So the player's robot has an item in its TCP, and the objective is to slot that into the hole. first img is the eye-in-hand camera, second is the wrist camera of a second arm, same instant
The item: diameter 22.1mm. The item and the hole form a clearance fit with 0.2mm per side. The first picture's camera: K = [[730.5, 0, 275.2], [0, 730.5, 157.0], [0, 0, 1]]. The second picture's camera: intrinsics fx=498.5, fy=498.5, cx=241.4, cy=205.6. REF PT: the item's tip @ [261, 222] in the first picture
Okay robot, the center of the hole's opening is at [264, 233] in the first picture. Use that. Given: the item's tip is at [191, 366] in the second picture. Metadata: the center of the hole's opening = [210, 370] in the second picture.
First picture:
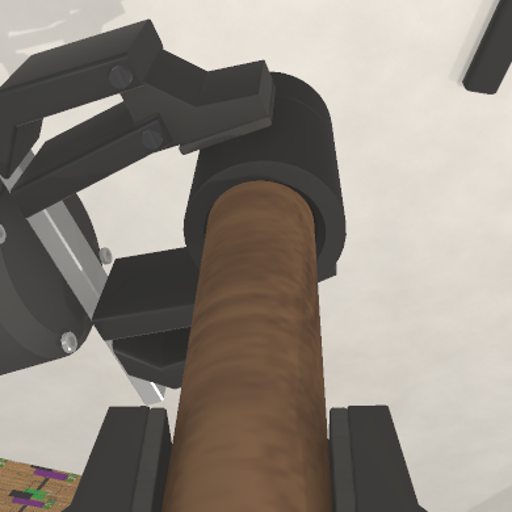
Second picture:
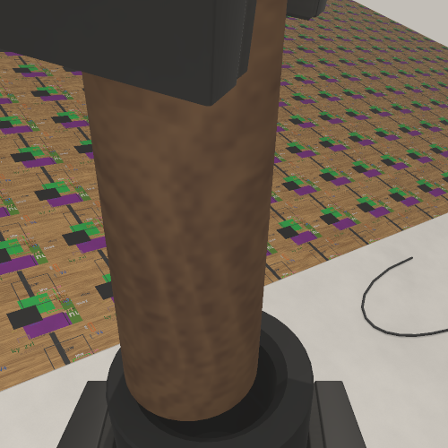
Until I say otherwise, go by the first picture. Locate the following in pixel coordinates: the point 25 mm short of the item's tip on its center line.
[257, 302]

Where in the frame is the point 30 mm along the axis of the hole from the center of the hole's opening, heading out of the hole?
[261, 328]

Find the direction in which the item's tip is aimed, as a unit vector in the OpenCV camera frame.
[0.01, -0.49, 0.87]

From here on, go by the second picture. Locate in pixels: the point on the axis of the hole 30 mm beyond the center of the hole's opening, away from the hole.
[203, 223]

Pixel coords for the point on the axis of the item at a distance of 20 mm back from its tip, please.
[189, 276]

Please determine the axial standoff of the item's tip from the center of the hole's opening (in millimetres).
0.5

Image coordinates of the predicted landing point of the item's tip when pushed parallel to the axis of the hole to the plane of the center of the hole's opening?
[192, 368]

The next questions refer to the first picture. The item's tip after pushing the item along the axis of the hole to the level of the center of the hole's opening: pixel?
[261, 221]

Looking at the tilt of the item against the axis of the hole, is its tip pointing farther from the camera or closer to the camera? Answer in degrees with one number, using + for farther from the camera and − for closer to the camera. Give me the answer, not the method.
-2

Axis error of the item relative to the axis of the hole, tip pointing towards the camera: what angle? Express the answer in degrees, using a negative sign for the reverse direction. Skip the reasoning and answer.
2

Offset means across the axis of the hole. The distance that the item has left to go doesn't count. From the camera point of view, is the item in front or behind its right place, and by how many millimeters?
In front, 3.1 mm

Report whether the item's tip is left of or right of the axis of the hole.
left

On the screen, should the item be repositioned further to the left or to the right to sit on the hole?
It should be repositioned further to the right.

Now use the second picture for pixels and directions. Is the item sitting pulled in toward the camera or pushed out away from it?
Pushed out away from the camera, 0.8 mm.

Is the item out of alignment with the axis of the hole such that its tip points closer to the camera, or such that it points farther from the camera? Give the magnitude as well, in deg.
1° farther

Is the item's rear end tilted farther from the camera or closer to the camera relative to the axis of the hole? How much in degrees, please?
1° closer
